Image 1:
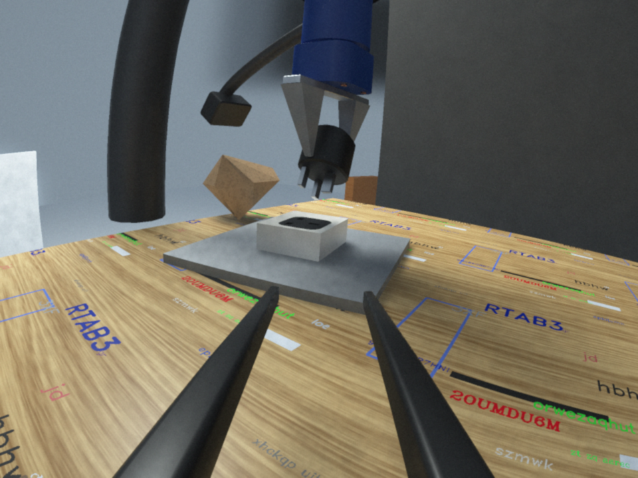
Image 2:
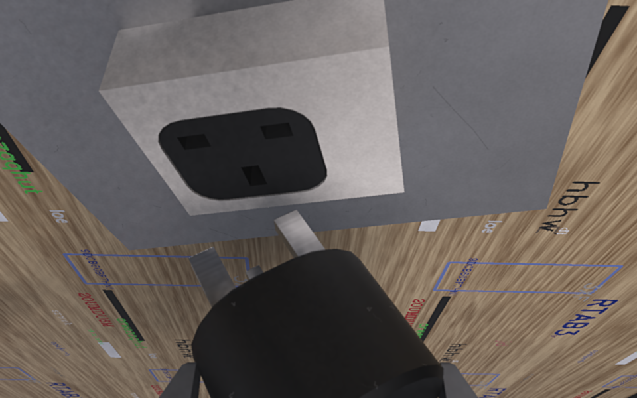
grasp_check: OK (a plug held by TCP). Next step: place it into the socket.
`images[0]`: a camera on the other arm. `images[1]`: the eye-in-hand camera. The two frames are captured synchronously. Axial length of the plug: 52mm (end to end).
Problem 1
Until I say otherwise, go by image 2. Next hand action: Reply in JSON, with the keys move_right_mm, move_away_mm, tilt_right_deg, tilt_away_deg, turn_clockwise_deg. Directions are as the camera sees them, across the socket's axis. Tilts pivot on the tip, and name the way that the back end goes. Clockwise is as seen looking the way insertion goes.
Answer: {"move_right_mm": -3.2, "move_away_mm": -8.3, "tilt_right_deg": -28, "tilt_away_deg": 13, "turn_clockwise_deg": -11}
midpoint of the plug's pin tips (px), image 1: (318, 192)
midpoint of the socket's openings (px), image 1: (305, 222)
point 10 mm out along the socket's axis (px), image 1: (306, 210)
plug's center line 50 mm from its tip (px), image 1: (331, 140)
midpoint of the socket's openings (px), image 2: (246, 159)
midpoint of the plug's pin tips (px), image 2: (249, 259)
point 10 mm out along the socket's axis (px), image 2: (243, 189)
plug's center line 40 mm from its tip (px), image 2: (329, 393)
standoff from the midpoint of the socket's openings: 25.6 mm
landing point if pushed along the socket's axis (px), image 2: (256, 178)
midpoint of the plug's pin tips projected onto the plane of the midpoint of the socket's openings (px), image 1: (315, 224)
